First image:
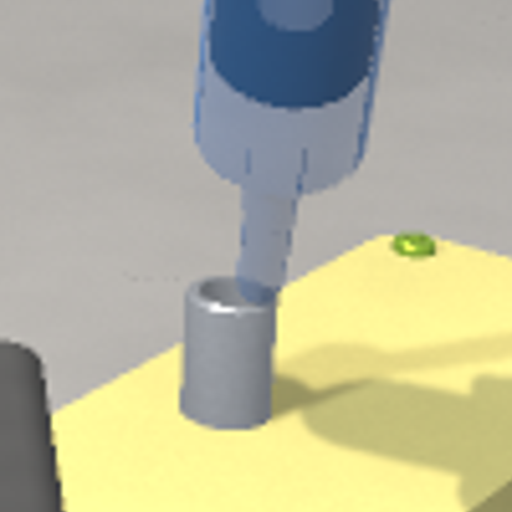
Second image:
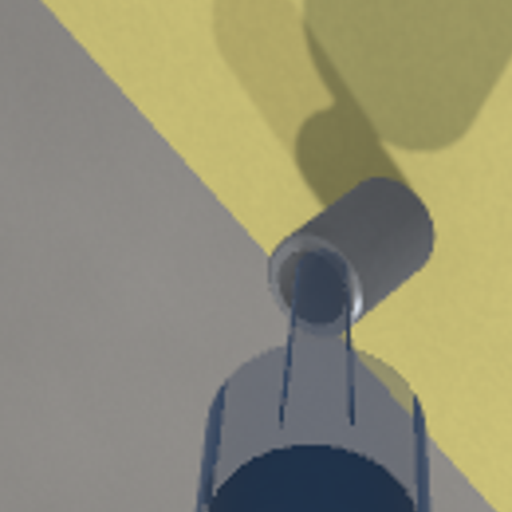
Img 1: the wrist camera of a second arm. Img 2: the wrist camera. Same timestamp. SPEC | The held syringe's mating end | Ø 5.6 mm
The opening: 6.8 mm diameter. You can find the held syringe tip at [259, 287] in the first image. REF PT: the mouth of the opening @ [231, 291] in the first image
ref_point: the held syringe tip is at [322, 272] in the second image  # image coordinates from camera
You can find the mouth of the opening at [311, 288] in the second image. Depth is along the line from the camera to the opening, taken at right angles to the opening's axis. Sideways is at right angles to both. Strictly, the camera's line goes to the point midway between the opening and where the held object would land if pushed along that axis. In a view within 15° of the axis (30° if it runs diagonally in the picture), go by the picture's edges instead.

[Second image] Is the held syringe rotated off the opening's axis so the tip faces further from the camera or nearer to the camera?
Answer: further
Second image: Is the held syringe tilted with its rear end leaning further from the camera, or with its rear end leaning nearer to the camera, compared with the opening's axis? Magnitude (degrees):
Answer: nearer, 20.3°
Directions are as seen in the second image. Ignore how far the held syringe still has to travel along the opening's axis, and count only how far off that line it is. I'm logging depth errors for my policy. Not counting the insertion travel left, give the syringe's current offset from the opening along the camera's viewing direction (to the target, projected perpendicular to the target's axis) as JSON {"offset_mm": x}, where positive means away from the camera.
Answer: {"offset_mm": -3}
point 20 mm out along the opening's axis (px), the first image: [242, 110]
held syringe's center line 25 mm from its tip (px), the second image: [316, 442]
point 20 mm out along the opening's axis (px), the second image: [180, 391]
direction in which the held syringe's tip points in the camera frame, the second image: [0.02, -0.67, 0.75]
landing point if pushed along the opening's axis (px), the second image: [330, 266]
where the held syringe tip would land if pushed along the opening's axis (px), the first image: [258, 299]
